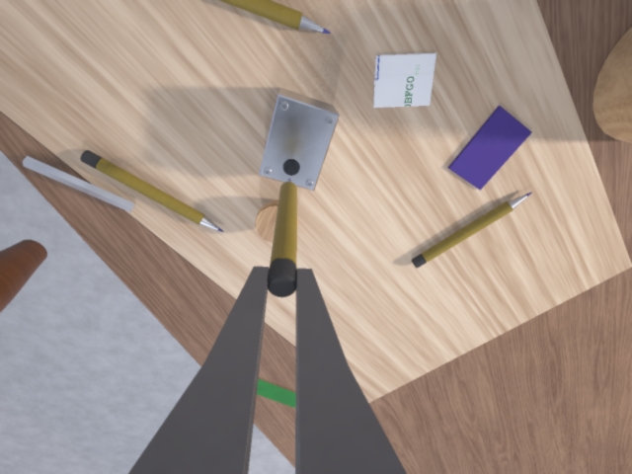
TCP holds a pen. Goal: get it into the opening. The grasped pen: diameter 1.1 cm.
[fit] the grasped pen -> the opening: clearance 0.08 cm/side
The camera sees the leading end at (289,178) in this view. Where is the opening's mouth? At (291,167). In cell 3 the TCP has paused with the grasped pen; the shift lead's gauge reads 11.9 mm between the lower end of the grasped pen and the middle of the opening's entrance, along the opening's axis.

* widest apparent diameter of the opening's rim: 17 px
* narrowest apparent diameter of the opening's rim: 17 px
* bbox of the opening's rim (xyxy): [282, 158, 300, 175]
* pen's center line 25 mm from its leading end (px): (288,191)
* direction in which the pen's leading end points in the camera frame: [-0.05, -0.48, 0.88]
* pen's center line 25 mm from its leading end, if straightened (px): (288,192)
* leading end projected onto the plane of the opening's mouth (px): (289,173)
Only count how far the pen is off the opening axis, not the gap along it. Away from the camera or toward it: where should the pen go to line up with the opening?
Toward it
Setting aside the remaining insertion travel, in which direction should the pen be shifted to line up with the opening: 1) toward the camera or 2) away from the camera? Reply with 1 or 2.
1
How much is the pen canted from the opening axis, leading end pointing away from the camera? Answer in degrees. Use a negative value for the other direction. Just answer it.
1
